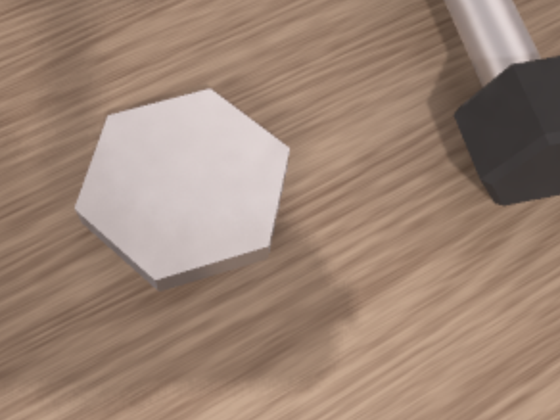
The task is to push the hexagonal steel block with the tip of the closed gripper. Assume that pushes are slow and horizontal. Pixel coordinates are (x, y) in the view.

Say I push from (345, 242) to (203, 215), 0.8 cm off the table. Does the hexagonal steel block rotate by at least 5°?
Yes
